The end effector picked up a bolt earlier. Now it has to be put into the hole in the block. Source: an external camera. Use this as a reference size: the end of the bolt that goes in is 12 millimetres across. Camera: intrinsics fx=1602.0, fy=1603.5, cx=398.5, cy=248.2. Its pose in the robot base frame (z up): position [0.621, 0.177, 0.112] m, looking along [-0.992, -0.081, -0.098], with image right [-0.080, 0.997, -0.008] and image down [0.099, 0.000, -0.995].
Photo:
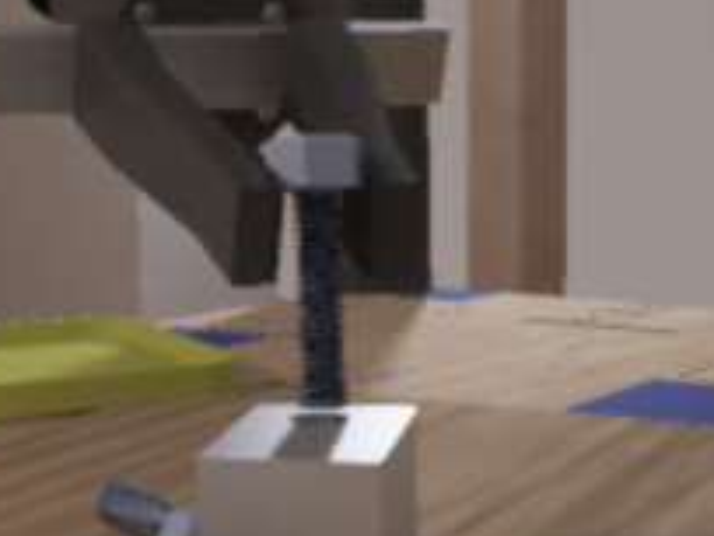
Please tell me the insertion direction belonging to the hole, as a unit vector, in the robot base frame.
[0.00, 0.00, -1.00]
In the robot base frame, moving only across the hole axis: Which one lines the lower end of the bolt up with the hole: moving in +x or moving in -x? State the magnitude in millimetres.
Unclear from this view: somewhere between 7 mm -x and 6 mm +x. I'd look again from closer, or from another side.
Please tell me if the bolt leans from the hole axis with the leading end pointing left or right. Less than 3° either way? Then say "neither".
neither
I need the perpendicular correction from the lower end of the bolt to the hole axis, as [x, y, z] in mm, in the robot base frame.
[0.1, -0.8, 0.0]
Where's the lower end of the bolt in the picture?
(323, 408)
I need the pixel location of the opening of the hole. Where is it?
(320, 418)
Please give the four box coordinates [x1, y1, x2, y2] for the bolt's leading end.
[296, 406, 351, 410]
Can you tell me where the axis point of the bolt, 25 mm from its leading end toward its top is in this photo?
(319, 290)
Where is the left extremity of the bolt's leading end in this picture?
(296, 409)
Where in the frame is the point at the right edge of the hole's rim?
(351, 417)
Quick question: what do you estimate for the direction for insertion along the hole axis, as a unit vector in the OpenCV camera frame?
[0.01, 1.00, 0.10]
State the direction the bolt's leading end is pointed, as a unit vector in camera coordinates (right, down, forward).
[0.04, 1.00, -0.02]
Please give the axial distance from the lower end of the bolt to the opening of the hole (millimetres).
2
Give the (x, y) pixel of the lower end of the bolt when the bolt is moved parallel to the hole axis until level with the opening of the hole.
(324, 418)
